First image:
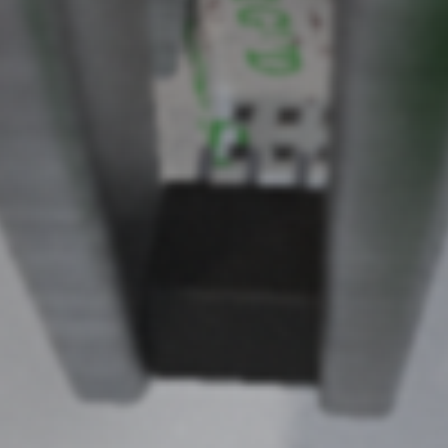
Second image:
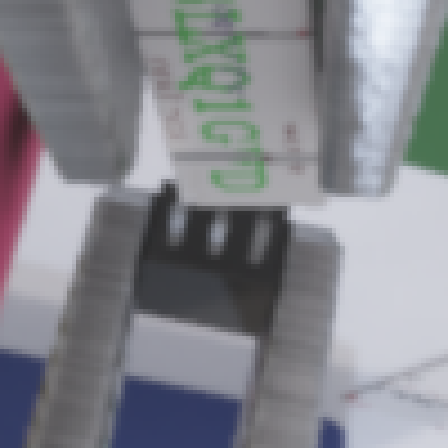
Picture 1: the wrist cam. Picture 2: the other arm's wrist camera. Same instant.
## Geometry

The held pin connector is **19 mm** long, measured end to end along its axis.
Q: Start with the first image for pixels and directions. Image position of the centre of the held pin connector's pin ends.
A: (255, 173)
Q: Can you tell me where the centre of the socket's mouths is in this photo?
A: (285, 136)
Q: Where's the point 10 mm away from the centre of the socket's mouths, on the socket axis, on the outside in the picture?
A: (304, 212)
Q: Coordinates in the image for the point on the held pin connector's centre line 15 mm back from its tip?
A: (237, 300)
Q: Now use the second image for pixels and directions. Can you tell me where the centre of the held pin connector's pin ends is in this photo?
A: (225, 198)
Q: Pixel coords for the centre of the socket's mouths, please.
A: (257, 162)
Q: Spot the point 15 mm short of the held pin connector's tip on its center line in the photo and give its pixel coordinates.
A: (209, 269)
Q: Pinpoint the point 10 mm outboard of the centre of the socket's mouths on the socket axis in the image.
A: (267, 220)
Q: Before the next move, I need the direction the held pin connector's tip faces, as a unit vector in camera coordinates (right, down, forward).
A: [0.13, -0.26, -0.96]
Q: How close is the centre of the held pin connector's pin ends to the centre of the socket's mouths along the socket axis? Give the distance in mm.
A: 6 mm
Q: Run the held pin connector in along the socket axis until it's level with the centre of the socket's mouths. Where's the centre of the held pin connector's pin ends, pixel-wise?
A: (218, 165)
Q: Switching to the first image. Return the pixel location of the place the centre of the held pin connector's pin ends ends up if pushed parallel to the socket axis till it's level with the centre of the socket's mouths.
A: (246, 132)
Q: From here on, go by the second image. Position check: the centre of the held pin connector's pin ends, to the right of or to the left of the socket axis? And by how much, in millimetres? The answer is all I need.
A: left, 3 mm
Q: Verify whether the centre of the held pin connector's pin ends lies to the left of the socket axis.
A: yes
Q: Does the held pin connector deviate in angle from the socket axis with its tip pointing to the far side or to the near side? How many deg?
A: near side, 4°
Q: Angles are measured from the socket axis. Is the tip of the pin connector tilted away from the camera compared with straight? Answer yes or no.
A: no
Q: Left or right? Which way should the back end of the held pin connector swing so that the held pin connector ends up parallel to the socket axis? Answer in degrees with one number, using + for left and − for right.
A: -11
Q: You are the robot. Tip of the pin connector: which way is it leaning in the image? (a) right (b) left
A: a
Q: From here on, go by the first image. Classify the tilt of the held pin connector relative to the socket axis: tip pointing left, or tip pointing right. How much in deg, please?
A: right, 11°
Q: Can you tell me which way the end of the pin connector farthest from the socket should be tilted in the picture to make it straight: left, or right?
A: Right
